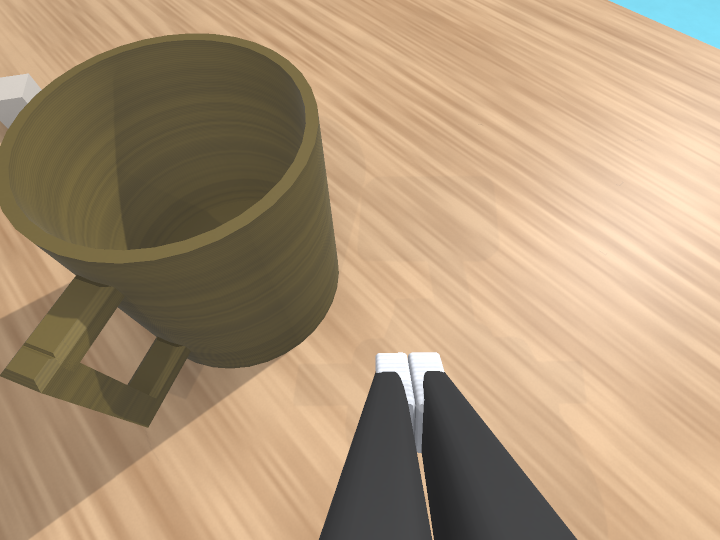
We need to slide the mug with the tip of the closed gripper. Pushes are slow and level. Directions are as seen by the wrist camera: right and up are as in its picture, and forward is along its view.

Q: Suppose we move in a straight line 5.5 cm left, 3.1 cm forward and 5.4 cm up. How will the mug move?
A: It slides, and turns counterclockwise by about 20° (seen from above).

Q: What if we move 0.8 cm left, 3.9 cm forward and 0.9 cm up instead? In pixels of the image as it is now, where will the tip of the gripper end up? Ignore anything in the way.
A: (371, 320)

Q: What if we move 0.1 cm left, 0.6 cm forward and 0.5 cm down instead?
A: (400, 388)
